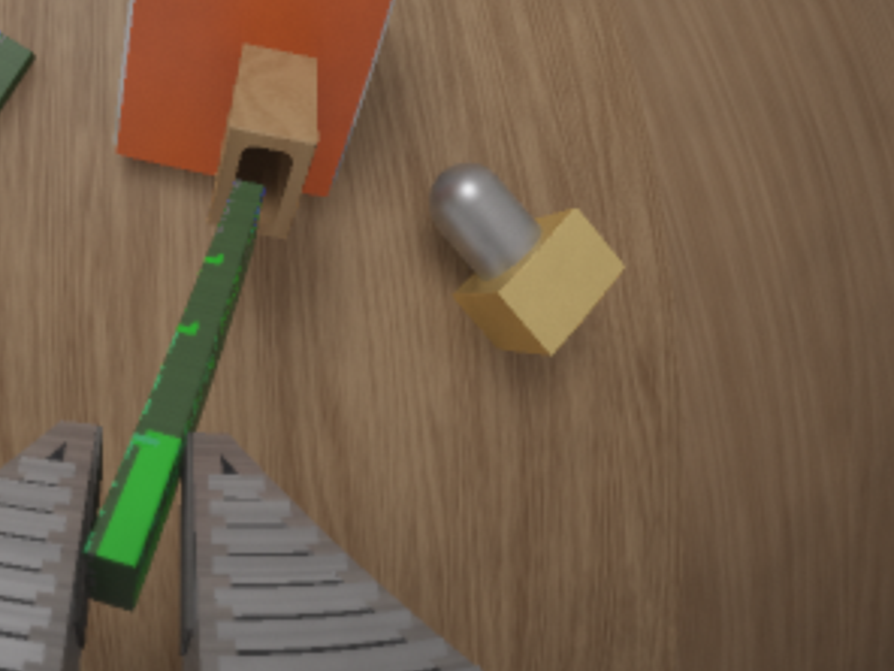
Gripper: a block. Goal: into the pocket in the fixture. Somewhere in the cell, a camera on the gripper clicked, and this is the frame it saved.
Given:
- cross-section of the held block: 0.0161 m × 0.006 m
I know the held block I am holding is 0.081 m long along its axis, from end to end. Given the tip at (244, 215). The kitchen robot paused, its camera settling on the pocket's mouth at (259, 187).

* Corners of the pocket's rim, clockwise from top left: (243, 143), (296, 154), (273, 226), (225, 217)
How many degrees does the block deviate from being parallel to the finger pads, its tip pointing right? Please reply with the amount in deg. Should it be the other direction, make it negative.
14
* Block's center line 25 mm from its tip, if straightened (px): (231, 310)
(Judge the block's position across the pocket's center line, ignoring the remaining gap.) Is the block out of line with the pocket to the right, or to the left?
left
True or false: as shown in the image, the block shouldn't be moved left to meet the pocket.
True
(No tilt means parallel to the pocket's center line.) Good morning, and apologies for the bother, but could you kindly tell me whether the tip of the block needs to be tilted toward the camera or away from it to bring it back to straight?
Toward
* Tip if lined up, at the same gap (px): (256, 209)
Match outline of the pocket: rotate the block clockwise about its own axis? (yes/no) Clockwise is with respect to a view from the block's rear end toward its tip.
Yes
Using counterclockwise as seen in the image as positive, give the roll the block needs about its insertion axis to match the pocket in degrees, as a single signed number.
-5
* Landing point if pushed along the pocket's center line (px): (247, 193)
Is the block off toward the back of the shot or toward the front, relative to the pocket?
Toward the back
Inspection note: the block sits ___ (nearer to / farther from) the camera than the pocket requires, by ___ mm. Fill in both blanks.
Farther from, 2.0 mm
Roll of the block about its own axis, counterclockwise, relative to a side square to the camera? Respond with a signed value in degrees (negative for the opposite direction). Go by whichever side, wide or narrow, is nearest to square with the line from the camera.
8
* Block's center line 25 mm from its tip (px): (217, 295)
